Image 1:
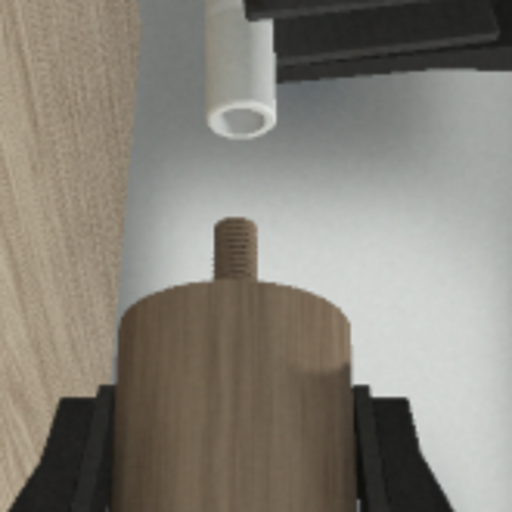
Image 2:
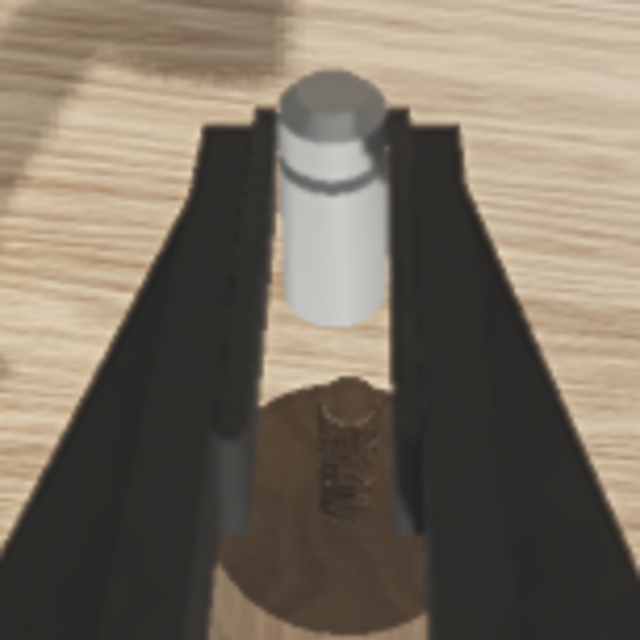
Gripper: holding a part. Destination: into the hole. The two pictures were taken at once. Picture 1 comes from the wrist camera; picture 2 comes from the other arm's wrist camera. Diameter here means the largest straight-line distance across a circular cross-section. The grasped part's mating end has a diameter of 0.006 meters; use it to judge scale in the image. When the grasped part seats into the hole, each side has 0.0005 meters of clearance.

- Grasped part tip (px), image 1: [235, 226]
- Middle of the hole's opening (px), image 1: [240, 121]
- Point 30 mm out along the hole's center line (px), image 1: [243, 321]
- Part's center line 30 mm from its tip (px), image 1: [233, 445]
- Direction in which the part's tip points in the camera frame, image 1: [0.01, -0.83, 0.56]
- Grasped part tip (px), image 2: [349, 398]
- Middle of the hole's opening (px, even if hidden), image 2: [335, 289]
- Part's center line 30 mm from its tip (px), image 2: [339, 587]
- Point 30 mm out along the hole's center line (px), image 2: [339, 501]
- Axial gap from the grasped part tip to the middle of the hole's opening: 15.9 mm
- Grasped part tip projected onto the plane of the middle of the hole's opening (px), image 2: [348, 282]
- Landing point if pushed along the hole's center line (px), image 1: [234, 126]

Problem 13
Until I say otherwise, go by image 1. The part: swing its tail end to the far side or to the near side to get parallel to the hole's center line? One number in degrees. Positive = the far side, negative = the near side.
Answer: 3

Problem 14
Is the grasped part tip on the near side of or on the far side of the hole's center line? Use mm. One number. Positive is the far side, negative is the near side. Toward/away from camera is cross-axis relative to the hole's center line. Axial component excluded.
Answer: 1.2

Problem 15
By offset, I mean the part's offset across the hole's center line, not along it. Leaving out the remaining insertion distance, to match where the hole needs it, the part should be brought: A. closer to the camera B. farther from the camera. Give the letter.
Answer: A

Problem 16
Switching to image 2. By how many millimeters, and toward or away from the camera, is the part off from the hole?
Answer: 0.9 mm away from the camera.

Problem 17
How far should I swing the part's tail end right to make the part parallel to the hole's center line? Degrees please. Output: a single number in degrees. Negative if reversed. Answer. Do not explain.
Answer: 3

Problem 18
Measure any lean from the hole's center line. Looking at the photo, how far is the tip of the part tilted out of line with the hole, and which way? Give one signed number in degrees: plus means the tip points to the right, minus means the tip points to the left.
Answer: 3°
